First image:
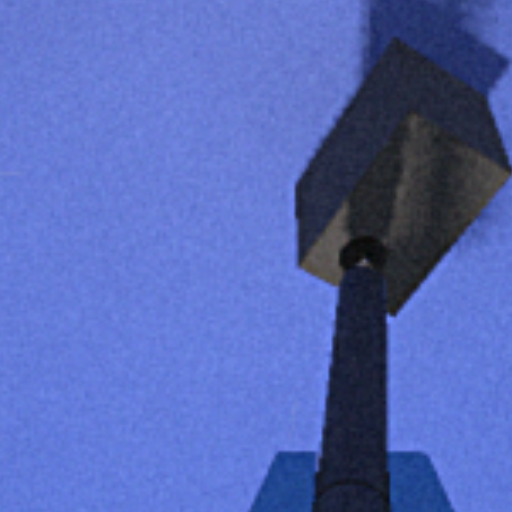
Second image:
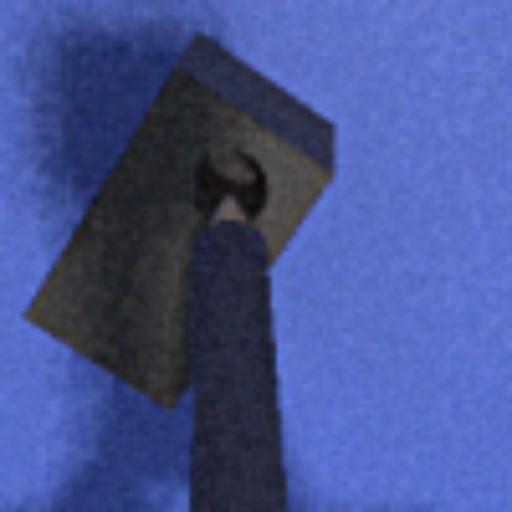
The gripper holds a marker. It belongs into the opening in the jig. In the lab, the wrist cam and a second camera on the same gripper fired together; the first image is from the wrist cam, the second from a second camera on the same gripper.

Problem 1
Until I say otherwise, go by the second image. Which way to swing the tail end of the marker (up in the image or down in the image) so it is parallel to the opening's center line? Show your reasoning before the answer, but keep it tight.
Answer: Leading end at (228, 198)
50 mm back along its center line: (233, 352)
If it were straight, that would be at (205, 280)
The difference has a component of 74.4 px down in the image
At about 6.87 px/mm, that's 74.4 / 6.87 = 10.8 mm
Its tail end leans asin(10.8 / 50) = 12° that way, so its leading end points up in the image
So: up
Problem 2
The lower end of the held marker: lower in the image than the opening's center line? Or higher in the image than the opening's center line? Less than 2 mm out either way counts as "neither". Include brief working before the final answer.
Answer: Leading end at (228, 198), opening at (229, 189)
Gap along the axis ≈ 2.9 mm
Pushed straight in, it lands at (229, 194)
Its miss has a component of 4.6 px down in the image
Scale that way ≈ 5.88 px/mm
Offset = 4.6 / 5.88 = 0.8 mm
So: neither
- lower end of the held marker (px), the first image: (364, 261)
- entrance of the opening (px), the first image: (363, 257)
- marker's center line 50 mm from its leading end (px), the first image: (360, 338)
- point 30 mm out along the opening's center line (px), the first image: (370, 323)
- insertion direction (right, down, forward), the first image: [-0.03, -0.69, 0.73]
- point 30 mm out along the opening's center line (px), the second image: (216, 233)
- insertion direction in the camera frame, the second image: [0.08, -0.45, 0.89]
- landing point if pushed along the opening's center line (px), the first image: (363, 255)
